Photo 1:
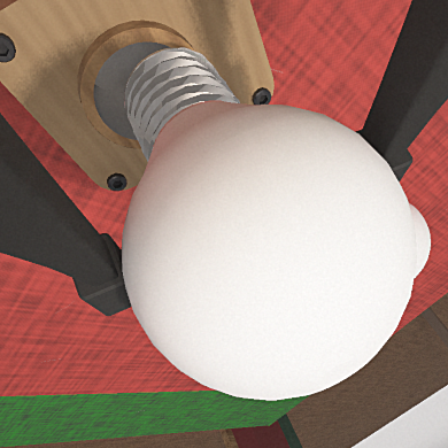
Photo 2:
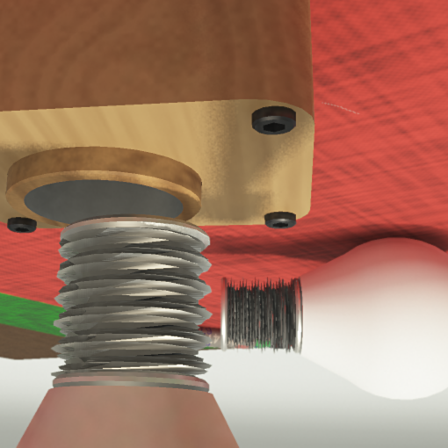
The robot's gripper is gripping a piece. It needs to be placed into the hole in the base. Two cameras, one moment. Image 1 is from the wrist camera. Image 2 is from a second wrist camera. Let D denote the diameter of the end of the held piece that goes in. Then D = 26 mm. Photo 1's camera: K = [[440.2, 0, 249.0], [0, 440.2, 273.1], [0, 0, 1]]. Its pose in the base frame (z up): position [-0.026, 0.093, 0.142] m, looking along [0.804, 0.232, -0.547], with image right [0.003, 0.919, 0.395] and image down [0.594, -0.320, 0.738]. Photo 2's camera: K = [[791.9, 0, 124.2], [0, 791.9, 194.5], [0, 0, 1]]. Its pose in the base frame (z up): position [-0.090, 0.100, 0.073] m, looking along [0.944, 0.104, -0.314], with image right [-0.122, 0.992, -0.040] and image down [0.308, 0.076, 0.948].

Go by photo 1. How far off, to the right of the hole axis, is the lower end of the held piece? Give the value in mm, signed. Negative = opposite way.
6

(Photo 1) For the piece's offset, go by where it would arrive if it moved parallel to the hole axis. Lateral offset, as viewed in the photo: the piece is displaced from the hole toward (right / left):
Right

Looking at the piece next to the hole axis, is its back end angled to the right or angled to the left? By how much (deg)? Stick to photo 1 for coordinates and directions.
right, 1°

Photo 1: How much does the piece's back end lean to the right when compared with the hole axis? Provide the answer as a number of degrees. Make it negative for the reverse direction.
1
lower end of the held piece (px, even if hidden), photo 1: (171, 95)
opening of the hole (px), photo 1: (147, 95)
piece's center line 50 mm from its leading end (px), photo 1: (250, 227)
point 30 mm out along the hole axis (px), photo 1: (183, 163)
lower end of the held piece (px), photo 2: (134, 234)
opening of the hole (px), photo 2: (103, 206)
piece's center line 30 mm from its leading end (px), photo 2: (130, 418)
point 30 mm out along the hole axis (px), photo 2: (94, 385)
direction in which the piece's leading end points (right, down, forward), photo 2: [0.03, -0.95, 0.31]
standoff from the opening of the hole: 5 mm
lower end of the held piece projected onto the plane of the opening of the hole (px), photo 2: (135, 206)
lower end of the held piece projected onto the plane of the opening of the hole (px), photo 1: (166, 86)
